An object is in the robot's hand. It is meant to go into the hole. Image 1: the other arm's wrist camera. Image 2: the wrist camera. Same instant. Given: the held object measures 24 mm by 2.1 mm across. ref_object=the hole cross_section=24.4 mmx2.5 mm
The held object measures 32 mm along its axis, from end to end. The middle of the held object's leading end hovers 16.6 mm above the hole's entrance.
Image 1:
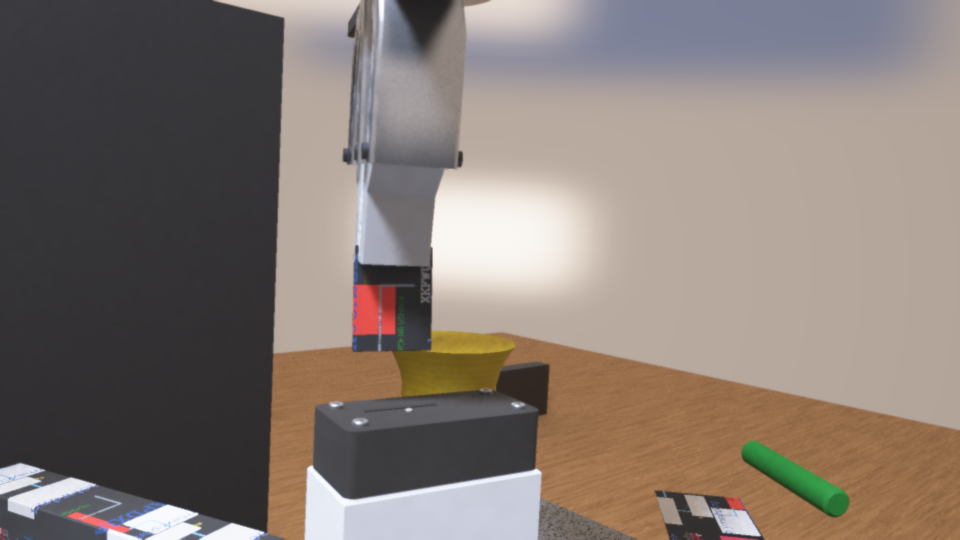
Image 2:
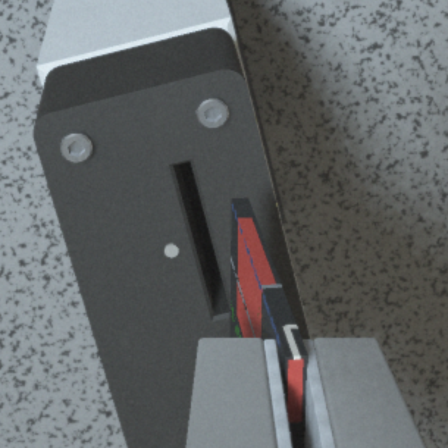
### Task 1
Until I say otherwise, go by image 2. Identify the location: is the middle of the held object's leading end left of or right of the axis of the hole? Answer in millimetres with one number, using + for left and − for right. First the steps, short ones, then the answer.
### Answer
Leading end at (238, 286), hole at (202, 241)
Gap along the axis ≈ 16.6 mm
Pushed straight in, it lands at (226, 220)
Its miss has a component of 26.9 px right
Scale that way ≈ 7.07 px/mm
Offset = 26.9 / 7.07 = 3.8 mm
Answer: -3.8

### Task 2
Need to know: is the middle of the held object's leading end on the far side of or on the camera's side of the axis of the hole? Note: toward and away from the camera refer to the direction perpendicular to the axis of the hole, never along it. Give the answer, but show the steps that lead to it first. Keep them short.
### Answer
Image 2: leading end at (238, 286), hole at (202, 241)
Image 1: leading end at (392, 350), hole at (402, 407)
Let g be the gap along the axis, d the offset away from image 2's camera, and s the offset to the right in image 2
s ≈ 3.8 mm
In image 2 it looks 5.8 mm out along the axis: 0.5 g + 0.87 d - 0.02 s = 5.8
In image 1 it looks 16.8 mm out along the axis: 0.97 g + 0.09 d + 0.24 s = 16.8
Solving: g = 16.6 mm, d = -2.8 mm
Answer: camera's side

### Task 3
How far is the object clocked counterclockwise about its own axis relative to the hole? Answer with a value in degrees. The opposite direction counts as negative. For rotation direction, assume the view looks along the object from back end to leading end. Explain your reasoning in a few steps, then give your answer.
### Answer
Across its leading end, its midline runs from (230, 286) to (246, 285)
Matched to the hole, that would run from (230, 288) to (246, 283)
So it's rolled about 14° clockwise
Answer: -14

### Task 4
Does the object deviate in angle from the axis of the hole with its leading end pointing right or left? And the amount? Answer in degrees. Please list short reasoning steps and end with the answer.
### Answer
Leading end at (238, 286)
10 mm back along its center line: (252, 333)
If it were straight, that would be at (247, 334)
The difference has a component of 5.7 px right
At about 8.66 px/mm, that's 5.7 / 8.66 = 0.7 mm
Its back end leans asin(0.7 / 10) = 4° that way, so its leading end points left
Answer: 4 degrees left
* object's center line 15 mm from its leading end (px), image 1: (392, 301)
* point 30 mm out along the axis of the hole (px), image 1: (406, 309)
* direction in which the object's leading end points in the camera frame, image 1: [-0.02, 1.00, 0.01]
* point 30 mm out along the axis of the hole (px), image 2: (220, 379)
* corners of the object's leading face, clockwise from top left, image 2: (231, 197), (248, 196), (245, 371), (229, 372)
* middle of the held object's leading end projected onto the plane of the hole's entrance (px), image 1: (389, 404)
